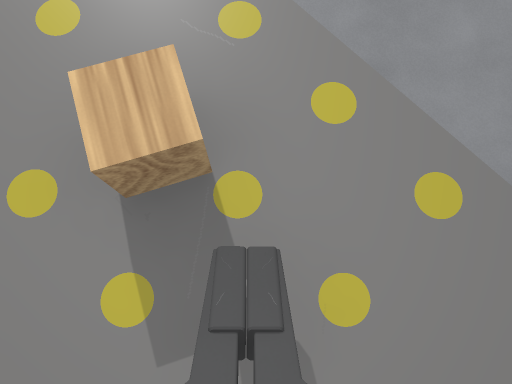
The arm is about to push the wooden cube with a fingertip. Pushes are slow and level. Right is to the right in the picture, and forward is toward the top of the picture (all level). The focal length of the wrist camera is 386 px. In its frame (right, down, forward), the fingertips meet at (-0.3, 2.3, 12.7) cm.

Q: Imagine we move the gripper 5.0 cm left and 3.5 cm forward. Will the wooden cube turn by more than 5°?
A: Yes

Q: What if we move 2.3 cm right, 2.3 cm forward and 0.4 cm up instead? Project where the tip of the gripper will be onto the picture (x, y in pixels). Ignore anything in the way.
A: (316, 190)

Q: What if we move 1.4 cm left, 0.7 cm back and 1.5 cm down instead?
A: (208, 282)
